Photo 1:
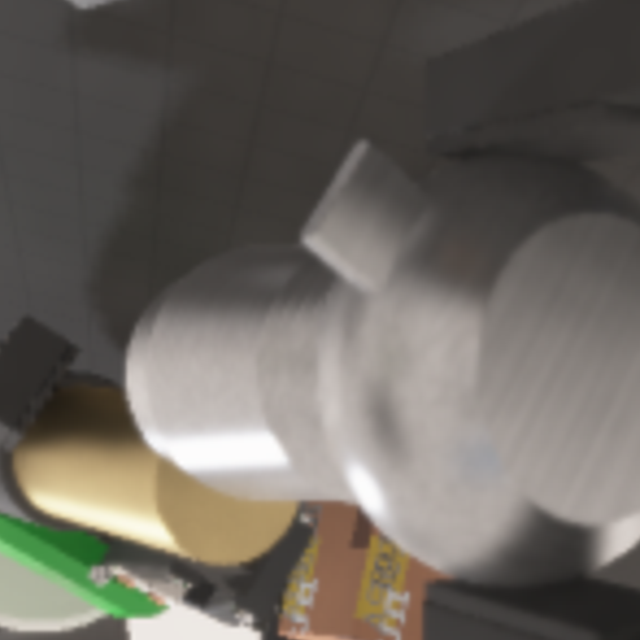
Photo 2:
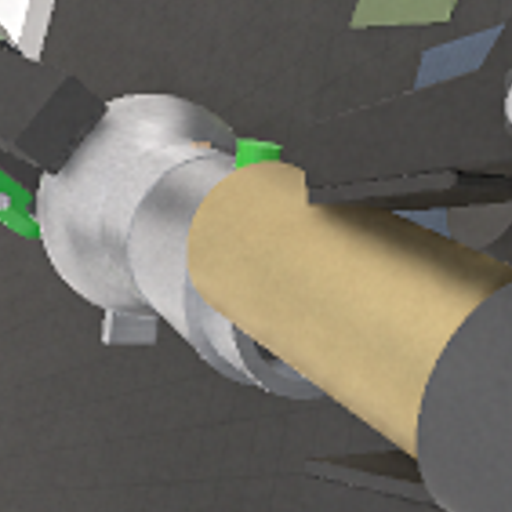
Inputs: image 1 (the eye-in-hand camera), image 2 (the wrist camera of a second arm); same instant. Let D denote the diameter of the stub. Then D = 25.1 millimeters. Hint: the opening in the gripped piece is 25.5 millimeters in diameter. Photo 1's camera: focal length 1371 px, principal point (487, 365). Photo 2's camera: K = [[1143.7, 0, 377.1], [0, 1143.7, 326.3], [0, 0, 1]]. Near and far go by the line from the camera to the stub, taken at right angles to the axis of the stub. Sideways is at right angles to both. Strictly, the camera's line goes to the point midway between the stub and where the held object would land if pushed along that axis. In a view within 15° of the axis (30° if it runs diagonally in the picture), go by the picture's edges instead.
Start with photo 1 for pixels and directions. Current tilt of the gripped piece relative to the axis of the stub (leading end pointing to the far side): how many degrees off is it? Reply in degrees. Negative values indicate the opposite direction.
+1
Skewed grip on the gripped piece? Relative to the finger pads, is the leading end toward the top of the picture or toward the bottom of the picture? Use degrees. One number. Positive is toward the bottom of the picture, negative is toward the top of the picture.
+2
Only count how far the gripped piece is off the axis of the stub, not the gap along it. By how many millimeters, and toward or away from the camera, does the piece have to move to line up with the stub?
4.0 mm away from the camera.
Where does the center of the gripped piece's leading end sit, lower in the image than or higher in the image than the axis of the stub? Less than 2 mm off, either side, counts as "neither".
Higher
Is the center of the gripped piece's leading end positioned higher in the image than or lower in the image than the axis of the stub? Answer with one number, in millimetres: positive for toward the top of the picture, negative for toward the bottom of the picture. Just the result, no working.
+16.4
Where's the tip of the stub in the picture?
(231, 483)
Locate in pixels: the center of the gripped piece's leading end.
(225, 373)
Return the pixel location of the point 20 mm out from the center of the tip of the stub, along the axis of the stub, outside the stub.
(296, 496)
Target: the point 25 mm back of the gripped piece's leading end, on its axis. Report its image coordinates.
(307, 372)
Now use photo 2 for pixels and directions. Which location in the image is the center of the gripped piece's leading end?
(320, 307)
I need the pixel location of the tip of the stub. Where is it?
(262, 242)
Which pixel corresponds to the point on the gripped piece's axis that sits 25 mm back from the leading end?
(252, 266)
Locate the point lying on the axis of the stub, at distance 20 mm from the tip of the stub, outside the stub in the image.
(205, 208)
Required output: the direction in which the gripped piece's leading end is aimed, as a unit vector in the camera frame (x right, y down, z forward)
[0.53, 0.31, -0.79]
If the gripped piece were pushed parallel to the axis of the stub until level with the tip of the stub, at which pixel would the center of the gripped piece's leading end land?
(323, 308)
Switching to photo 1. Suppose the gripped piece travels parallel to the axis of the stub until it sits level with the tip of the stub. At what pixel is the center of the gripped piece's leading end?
(223, 373)
